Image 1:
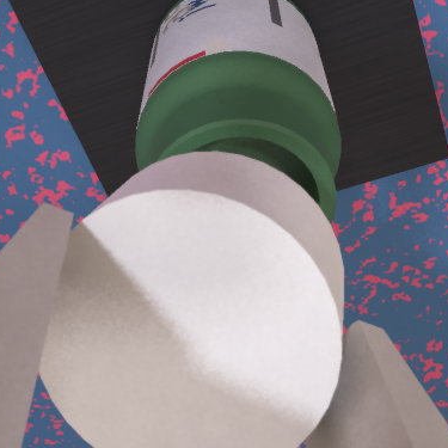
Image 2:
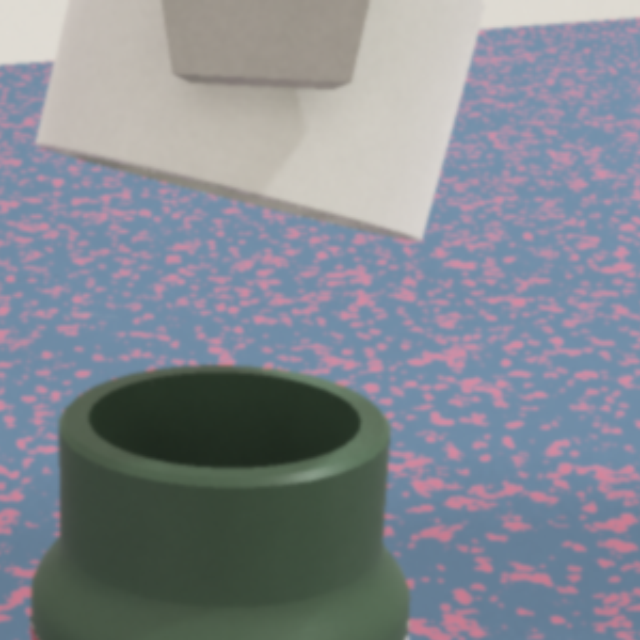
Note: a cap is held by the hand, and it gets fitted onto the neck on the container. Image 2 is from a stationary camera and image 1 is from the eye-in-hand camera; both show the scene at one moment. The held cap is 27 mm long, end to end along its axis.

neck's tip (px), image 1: (240, 206)
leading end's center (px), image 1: (213, 277)
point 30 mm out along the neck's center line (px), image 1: (244, 301)
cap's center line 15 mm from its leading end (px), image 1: (197, 311)
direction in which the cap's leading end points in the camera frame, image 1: [0.12, -0.22, 0.97]
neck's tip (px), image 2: (224, 416)
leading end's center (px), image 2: (227, 194)
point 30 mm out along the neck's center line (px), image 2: (231, 166)
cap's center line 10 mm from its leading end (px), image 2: (249, 108)
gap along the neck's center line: 25.5 mm
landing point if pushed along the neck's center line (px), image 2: (222, 401)
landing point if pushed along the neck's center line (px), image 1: (214, 200)
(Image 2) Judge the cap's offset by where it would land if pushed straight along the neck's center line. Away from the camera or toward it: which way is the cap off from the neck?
away
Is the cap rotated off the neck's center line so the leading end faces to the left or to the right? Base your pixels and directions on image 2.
left
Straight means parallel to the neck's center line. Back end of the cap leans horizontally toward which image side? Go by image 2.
Right
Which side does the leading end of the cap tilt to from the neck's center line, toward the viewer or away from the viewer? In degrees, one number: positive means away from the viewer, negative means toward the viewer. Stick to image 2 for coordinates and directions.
-15
